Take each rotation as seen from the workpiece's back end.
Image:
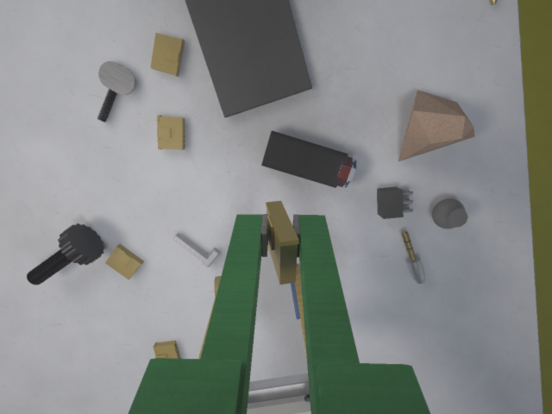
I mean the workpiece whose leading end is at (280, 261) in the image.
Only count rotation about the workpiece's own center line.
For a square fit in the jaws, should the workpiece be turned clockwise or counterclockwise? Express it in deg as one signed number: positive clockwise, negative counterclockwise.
13

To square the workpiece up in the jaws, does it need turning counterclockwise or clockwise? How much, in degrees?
13 degrees clockwise
